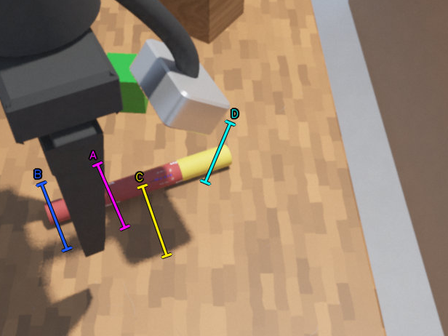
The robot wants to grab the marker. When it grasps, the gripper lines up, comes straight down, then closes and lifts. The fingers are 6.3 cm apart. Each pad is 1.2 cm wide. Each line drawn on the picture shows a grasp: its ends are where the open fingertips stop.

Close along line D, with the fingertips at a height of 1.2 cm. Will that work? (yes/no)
no
